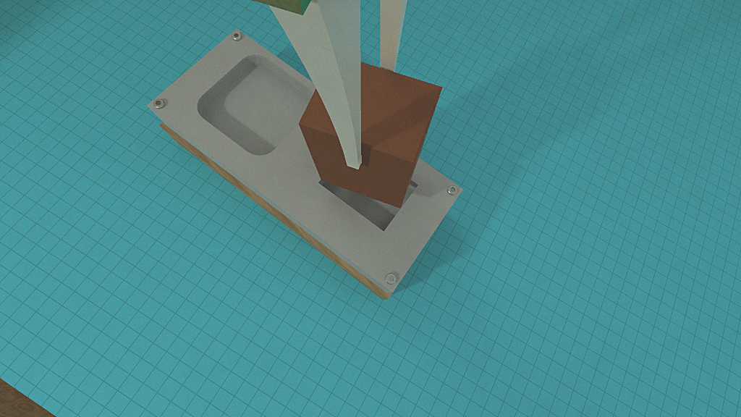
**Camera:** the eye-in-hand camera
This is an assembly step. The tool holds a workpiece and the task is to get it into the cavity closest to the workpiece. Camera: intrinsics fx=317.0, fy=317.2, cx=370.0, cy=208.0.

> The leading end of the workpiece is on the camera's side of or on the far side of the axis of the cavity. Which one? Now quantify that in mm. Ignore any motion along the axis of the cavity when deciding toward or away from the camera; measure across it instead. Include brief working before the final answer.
Lower end at (371, 167), cavity at (368, 183)
Gap along the axis ≈ 12.1 mm
Pushed straight in, it lands at (369, 174)
Its miss has a component of 8.7 px away from the camera
Scale that way ≈ 1.48 px/mm
Offset = 8.7 / 1.48 = 5.9 mm
=> Far side, 5.9 mm
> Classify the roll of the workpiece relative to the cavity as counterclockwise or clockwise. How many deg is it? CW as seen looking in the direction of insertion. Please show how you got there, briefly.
Across its lower end, its midline runs from (334, 154) to (409, 180)
Matched to the cavity, that would run from (339, 146) to (404, 189)
So it's rolled about 16° counterclockwise
=> Counterclockwise, 16°
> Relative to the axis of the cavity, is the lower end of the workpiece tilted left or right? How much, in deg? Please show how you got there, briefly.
Lower end at (371, 167)
50 mm back along its center line: (371, 121)
If it were straight, that would be at (383, 123)
The difference has a component of 11.4 px left
At about 2.25 px/mm, that's 11.4 / 2.25 = 5.1 mm
Its tail end leans asin(5.1 / 50) = 6° that way, so its lower end points right
=> Right, 6°
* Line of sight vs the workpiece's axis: 24°
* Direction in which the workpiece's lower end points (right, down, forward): [0.00, 0.28, 0.96]
